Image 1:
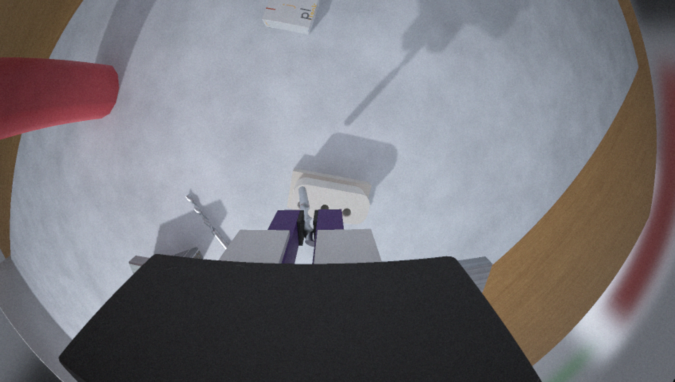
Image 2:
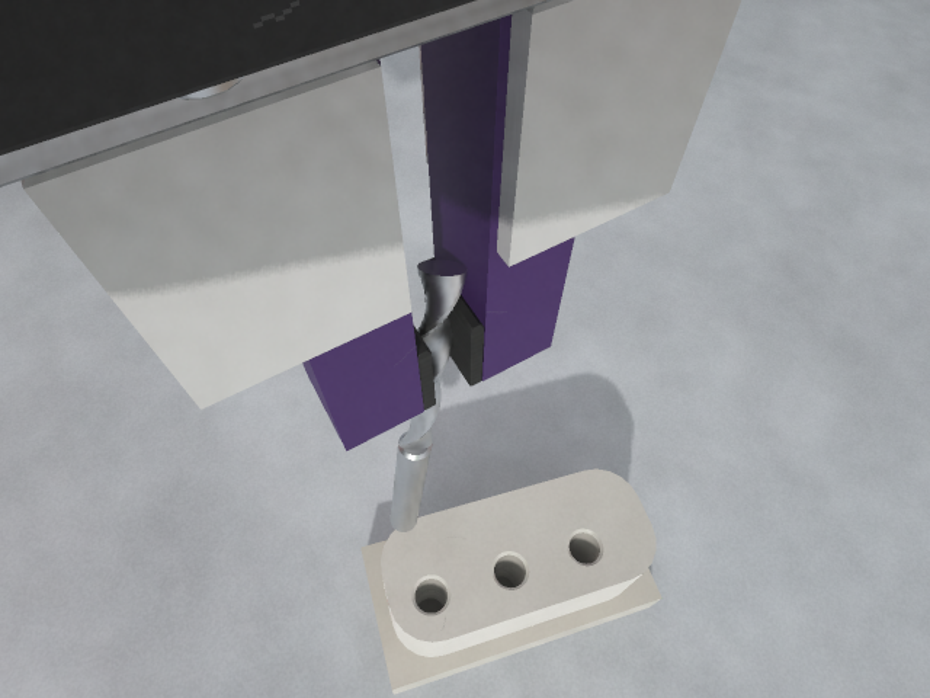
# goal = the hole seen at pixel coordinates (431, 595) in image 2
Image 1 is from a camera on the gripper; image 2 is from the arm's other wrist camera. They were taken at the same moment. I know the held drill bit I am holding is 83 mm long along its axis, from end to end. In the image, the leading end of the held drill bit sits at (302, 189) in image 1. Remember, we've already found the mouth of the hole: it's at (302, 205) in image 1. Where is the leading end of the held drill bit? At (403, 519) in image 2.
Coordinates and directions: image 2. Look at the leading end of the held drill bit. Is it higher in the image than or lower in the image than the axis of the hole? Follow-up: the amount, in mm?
14 mm higher
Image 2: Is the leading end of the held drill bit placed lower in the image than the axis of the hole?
no
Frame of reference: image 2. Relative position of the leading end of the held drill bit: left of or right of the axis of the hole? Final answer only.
left
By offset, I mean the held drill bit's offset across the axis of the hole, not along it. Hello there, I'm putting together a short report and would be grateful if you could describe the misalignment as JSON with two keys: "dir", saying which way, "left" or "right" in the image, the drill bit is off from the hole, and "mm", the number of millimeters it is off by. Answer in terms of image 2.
{"dir": "left", "mm": 7}
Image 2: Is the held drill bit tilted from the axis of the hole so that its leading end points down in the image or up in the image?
down
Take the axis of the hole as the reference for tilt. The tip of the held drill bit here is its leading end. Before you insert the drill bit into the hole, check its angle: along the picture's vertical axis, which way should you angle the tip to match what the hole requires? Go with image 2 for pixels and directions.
Up
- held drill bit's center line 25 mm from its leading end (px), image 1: (303, 200)
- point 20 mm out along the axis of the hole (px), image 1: (301, 214)
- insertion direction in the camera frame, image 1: [-0.08, -0.30, 0.95]
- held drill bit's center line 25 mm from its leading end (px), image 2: (410, 472)
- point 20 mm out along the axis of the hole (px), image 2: (432, 572)
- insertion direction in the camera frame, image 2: [-0.06, 0.55, 0.83]
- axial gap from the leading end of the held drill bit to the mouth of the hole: 8 mm
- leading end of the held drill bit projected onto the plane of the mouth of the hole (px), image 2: (404, 531)
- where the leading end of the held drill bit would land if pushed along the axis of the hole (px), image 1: (302, 186)
